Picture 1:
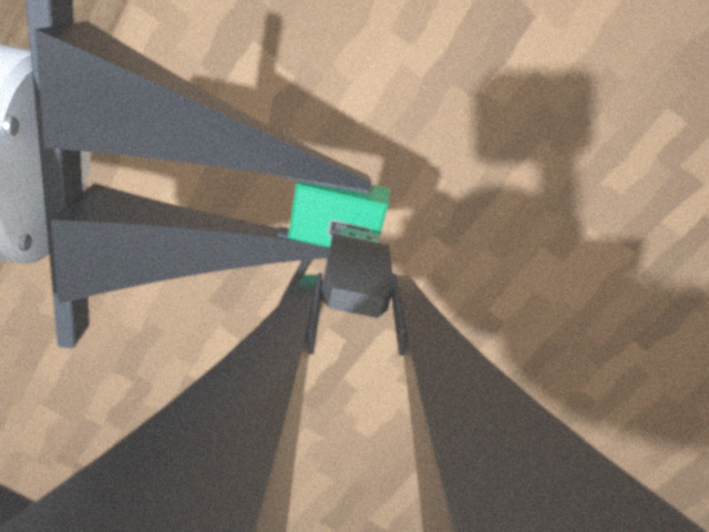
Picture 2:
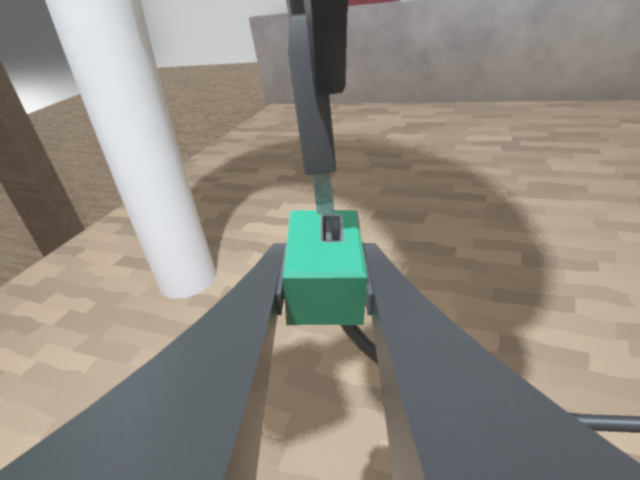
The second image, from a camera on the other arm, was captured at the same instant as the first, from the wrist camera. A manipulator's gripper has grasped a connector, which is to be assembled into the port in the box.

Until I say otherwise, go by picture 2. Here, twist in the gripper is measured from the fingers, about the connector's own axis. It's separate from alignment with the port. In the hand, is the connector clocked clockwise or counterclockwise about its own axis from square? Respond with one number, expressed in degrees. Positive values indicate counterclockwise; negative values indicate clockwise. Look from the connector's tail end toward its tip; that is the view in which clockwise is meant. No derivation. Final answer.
-11
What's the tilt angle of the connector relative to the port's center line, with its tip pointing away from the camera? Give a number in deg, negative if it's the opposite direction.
-3
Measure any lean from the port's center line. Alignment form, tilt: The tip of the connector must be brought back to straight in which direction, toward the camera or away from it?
The tip must be brought back 3° away from the camera.
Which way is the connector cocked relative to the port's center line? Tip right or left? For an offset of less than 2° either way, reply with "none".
right
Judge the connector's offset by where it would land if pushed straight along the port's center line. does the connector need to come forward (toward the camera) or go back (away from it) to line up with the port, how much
forward, 3.5 mm
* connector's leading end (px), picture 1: x=359, y=236
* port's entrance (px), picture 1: x=349, y=232
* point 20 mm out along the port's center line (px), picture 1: x=341, y=260
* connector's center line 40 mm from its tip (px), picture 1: x=356, y=293
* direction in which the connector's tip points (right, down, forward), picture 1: [0.02, -0.37, 0.93]
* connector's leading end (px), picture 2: x=325, y=203
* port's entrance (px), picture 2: x=331, y=227
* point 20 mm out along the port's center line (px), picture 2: x=332, y=157
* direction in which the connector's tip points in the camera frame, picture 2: [0.10, 0.86, 0.51]
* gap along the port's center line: 5.3 mm
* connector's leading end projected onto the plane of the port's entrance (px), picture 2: x=325, y=220
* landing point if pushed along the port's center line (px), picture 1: x=360, y=229
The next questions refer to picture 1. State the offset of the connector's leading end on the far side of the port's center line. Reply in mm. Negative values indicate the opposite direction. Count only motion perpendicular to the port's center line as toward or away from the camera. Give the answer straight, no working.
-1.8
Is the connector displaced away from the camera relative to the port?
No
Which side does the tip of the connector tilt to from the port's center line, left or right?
left
